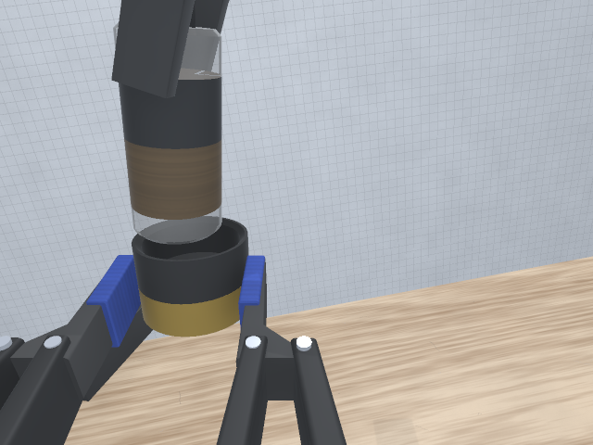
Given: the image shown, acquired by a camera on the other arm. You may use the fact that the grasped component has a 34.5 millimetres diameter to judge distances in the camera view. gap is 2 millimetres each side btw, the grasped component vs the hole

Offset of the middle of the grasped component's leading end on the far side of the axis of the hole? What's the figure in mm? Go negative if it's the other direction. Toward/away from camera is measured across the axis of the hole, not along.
6.0
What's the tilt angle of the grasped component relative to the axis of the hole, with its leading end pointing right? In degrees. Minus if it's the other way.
-3
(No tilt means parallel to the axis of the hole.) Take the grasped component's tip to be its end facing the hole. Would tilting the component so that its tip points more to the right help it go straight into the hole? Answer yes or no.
yes
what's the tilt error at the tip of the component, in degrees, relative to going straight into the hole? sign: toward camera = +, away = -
-5°
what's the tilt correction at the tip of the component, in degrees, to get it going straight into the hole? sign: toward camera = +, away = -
+5°
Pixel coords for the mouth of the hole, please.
[191, 235]
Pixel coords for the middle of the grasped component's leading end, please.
[178, 226]
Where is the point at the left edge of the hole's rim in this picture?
[140, 241]
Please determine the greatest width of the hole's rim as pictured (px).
100
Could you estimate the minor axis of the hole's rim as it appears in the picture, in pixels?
37
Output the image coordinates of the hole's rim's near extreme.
[194, 256]
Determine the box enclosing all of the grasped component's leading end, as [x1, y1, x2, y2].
[139, 211, 216, 244]
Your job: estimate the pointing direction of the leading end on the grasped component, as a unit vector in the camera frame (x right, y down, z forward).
[-0.08, 0.90, 0.43]
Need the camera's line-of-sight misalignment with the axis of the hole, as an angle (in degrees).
67
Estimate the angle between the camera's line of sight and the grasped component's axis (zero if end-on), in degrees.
64
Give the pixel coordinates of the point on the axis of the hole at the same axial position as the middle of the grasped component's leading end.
[190, 230]
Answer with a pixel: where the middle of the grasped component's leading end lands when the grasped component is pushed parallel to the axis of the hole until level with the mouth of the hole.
[179, 231]
